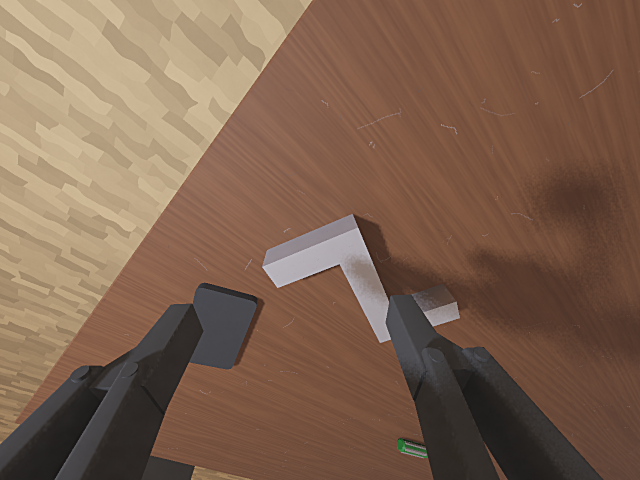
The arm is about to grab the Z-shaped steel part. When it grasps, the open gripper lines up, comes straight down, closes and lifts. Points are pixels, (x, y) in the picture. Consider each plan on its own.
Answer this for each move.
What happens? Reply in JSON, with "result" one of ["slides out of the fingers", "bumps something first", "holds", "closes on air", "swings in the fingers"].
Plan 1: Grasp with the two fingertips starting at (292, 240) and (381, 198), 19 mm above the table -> {"result": "bumps something first"}
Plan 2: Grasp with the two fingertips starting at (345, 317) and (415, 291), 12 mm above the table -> {"result": "swings in the fingers"}
